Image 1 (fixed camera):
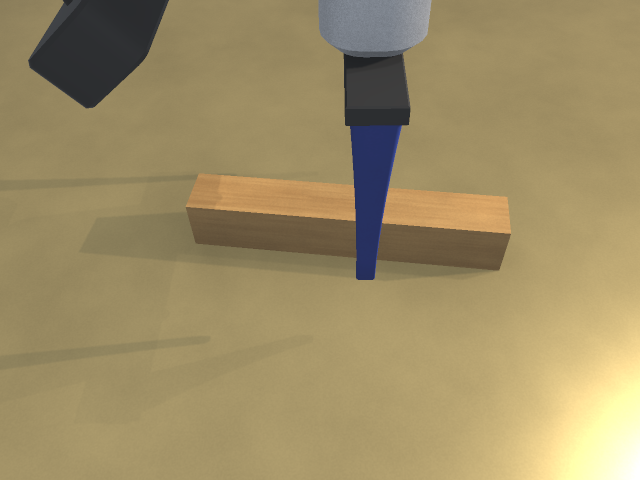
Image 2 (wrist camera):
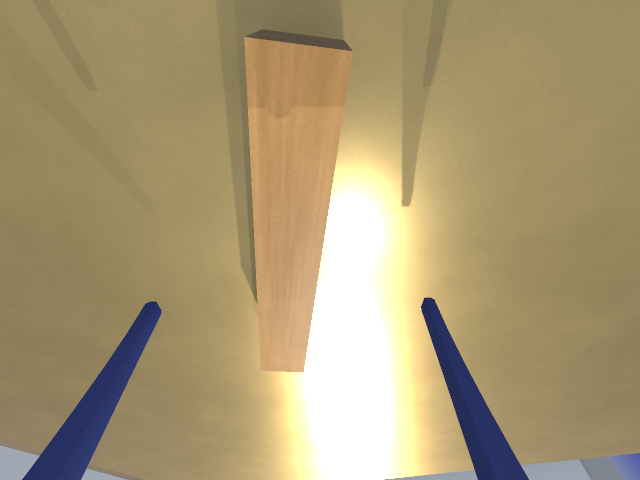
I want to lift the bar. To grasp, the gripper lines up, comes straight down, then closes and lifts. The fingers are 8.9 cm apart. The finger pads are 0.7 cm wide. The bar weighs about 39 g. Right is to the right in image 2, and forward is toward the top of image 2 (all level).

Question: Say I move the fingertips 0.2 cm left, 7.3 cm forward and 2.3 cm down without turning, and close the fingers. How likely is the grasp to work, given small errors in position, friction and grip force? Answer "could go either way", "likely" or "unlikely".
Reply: could go either way

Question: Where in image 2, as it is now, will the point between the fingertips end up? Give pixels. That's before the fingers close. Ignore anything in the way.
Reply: (268, 33)
